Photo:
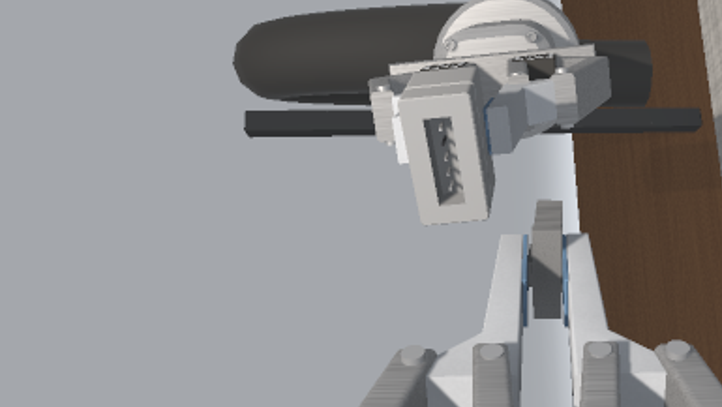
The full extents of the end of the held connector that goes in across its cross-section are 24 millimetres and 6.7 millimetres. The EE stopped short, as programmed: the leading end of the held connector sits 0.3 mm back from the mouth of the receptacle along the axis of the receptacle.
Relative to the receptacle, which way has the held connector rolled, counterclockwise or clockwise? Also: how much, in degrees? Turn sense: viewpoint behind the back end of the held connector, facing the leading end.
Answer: 6° clockwise

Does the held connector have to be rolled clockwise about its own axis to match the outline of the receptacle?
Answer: No

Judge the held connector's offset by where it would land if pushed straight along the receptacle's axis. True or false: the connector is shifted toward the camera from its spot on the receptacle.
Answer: False

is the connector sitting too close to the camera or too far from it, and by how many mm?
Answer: too far from the camera, 17.6 mm
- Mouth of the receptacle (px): (444, 162)
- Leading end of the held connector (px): (550, 239)
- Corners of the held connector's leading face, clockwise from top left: (537, 199), (562, 199), (562, 278), (538, 277)
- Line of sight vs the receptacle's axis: 25°
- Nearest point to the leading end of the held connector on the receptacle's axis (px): (444, 162)
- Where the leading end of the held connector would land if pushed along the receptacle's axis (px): (550, 239)
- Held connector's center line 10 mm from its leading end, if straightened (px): (549, 259)
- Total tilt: 2°
